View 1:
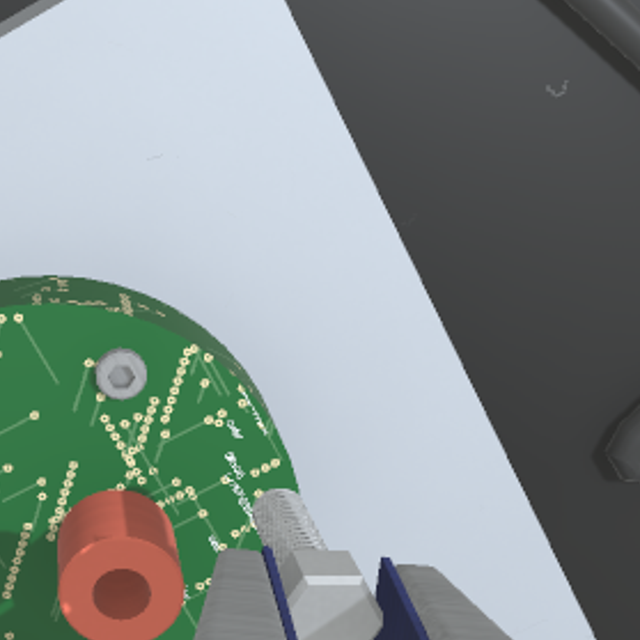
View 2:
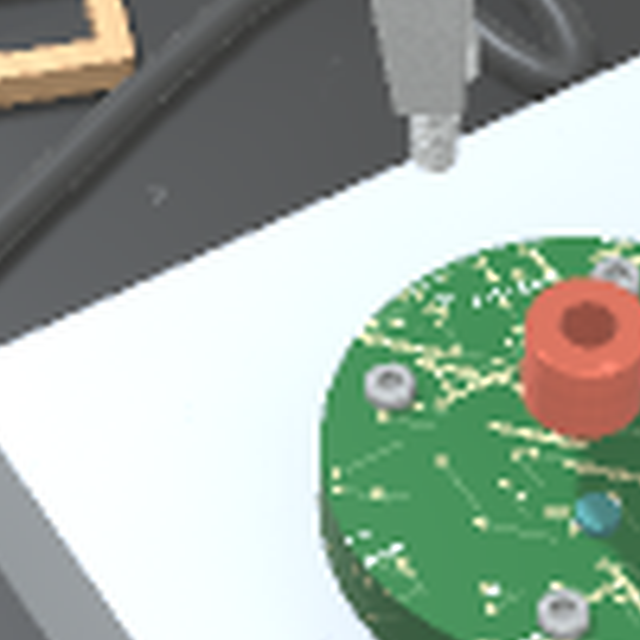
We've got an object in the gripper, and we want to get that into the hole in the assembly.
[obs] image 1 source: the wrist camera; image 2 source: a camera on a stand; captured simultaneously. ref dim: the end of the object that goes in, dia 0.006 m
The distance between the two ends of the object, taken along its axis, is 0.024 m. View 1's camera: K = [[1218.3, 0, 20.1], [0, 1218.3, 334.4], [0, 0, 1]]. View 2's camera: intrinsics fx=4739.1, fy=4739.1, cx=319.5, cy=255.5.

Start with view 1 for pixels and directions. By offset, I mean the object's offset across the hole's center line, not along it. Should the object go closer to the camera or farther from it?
Farther

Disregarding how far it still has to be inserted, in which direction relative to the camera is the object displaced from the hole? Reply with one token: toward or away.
toward

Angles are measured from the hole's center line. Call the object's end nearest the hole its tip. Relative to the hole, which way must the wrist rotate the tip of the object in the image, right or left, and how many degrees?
Right, 2 degrees

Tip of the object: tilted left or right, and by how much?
Left by 2°

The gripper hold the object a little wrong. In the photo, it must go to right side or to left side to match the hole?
Left side

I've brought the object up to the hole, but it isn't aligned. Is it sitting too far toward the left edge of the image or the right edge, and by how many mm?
The right edge, 20.2 mm
